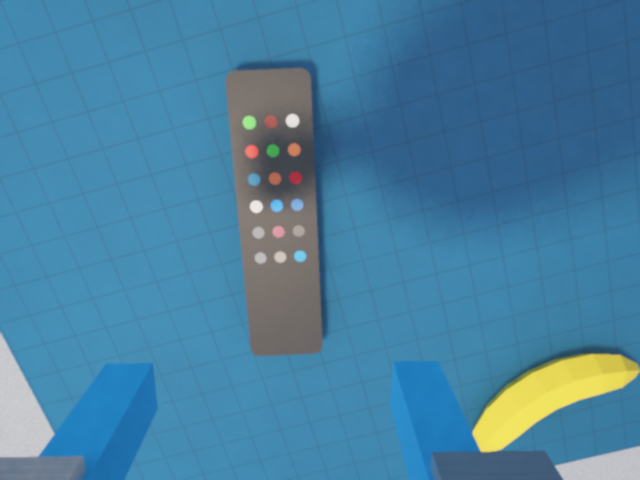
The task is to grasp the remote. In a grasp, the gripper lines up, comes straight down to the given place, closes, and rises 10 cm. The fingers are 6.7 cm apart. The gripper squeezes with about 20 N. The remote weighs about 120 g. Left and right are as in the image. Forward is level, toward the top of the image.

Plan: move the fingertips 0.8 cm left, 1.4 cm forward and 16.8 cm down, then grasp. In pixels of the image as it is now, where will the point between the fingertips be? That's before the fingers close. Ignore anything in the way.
(279, 202)

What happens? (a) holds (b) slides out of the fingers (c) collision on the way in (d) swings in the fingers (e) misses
a

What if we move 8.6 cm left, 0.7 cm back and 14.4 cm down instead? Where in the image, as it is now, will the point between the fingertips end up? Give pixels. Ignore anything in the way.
(141, 248)

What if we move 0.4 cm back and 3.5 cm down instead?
(281, 335)

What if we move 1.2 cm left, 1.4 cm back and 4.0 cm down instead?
(251, 352)

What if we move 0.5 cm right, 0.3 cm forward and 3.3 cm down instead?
(294, 320)
